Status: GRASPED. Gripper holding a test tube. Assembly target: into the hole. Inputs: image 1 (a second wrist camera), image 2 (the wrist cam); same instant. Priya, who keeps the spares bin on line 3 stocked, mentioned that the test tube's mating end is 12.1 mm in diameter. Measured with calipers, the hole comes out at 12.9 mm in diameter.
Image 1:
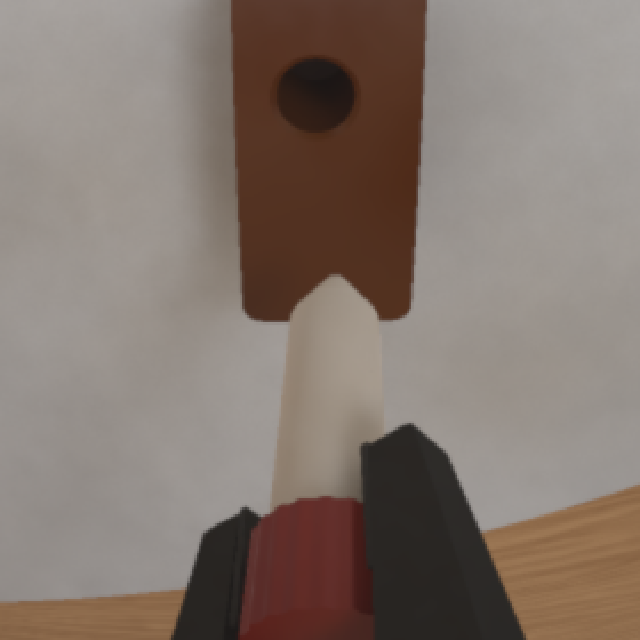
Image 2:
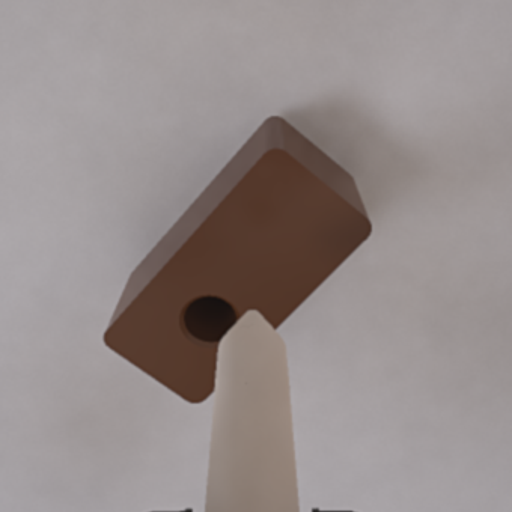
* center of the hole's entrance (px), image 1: (315, 98)
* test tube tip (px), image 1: (335, 283)
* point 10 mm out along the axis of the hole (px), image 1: (316, 121)
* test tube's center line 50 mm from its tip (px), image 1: (328, 552)
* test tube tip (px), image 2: (252, 316)
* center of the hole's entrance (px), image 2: (210, 321)
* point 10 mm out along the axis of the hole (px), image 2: (205, 347)
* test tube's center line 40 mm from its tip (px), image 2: (252, 497)
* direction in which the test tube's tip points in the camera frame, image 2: [0.00, -0.35, 0.93]
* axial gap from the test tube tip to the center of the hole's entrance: 24 mm
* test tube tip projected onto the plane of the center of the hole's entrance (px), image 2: (255, 258)
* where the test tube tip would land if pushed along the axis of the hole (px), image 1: (331, 207)
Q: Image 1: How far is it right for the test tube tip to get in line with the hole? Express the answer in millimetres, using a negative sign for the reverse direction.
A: -2
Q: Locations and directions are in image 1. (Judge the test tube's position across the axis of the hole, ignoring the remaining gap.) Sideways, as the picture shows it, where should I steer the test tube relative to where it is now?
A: Further left
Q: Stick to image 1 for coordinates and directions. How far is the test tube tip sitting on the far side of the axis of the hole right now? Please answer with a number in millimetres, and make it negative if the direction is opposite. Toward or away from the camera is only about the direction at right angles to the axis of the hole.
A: 20
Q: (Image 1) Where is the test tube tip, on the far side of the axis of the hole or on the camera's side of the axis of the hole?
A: far side
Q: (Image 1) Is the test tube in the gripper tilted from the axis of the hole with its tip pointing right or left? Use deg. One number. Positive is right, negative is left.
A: 2.4
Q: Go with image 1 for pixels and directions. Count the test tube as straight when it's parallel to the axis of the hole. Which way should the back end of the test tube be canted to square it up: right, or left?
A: It should be canted right.
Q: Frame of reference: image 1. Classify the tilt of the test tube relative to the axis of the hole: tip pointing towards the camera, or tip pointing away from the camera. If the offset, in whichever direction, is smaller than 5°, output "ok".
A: ok
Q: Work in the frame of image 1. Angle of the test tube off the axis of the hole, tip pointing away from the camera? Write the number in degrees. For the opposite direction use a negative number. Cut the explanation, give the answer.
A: 0.7
